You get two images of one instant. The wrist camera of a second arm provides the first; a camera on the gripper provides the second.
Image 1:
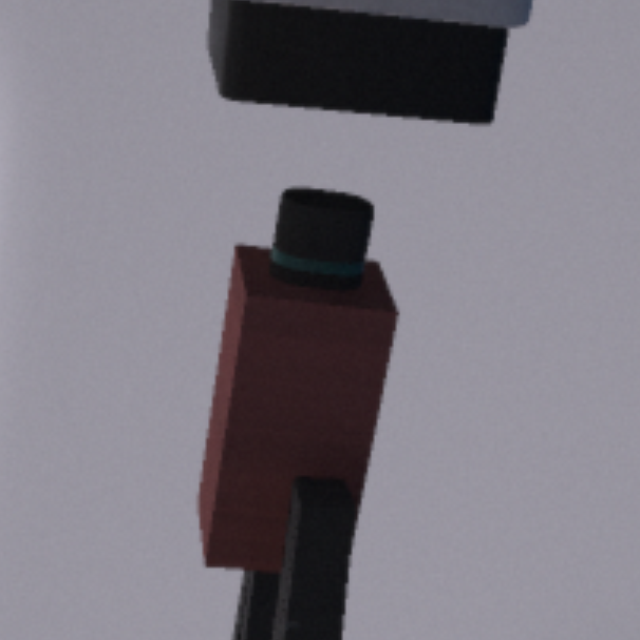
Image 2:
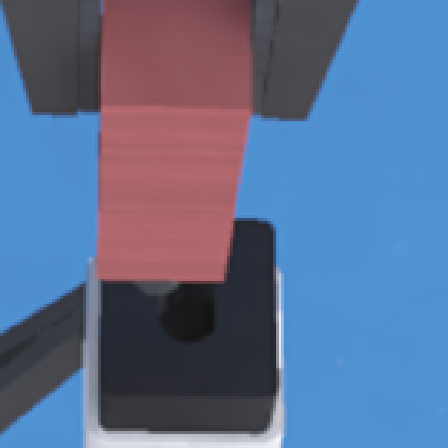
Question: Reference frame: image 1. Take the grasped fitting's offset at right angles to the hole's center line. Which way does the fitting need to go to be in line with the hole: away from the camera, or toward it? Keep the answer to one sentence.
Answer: It needs to go away from the camera.
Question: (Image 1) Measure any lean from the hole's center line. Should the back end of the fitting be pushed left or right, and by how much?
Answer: Right, 2°
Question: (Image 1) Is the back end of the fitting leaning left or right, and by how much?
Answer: Left, 2°
